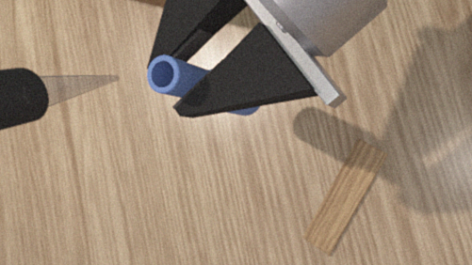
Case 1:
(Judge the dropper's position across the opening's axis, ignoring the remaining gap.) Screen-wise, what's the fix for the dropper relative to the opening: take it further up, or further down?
Take it further up on the screen.

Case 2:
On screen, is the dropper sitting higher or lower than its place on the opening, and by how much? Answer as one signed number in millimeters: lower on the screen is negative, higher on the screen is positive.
-4.8 mm

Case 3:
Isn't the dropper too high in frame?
No

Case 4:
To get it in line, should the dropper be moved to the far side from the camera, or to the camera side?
To the far side from the camera, 3.9 mm.

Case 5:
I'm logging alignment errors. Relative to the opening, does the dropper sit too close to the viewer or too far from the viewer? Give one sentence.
It sits too close to the viewer.

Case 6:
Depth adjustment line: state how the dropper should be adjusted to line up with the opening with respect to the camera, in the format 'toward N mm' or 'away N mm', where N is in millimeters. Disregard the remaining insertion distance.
away 3.9 mm

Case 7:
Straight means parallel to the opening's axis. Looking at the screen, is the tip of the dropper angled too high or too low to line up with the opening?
Too high

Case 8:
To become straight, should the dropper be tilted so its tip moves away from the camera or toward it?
It should be tilted so its tip moves toward the camera.

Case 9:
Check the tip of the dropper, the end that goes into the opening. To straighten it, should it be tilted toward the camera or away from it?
Toward the camera

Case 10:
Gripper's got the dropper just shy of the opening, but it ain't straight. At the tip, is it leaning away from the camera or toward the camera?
Away
